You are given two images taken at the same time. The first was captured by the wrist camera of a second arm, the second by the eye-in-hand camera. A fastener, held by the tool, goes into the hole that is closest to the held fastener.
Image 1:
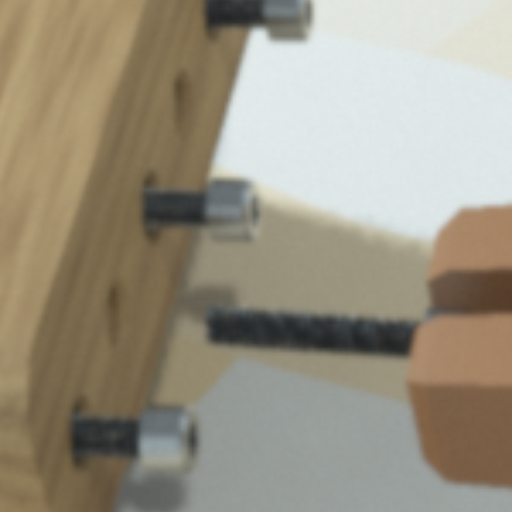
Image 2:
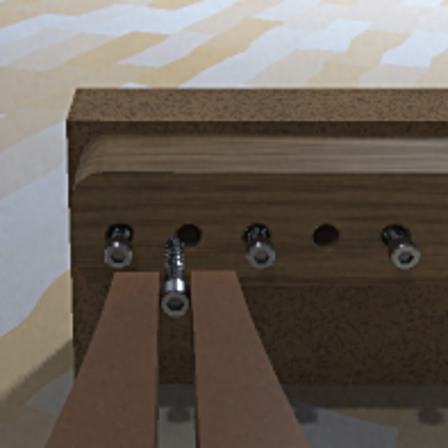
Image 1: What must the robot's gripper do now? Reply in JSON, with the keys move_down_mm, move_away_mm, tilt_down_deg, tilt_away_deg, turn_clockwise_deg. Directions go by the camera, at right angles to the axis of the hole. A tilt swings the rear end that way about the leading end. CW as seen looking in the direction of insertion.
{"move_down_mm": -0.3, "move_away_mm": 3.2, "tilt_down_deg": -2, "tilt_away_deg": -2, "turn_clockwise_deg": 0}
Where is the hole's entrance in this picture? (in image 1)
[118, 317]
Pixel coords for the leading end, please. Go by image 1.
[208, 325]
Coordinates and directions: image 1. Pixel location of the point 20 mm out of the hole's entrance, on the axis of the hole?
[401, 327]
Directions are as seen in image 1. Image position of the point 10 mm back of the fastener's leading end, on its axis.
[353, 335]
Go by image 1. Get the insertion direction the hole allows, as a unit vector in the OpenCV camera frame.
[-1.00, -0.04, 0.02]
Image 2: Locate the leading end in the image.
[174, 245]
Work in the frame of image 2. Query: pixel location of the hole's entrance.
[188, 237]
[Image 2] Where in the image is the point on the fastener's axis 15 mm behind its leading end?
[175, 293]
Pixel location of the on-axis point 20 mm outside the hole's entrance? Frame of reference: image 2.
[191, 293]
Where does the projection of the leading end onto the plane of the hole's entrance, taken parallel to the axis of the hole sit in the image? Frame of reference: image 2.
[173, 226]
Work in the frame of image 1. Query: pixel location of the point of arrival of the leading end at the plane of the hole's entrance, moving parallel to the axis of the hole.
[105, 321]
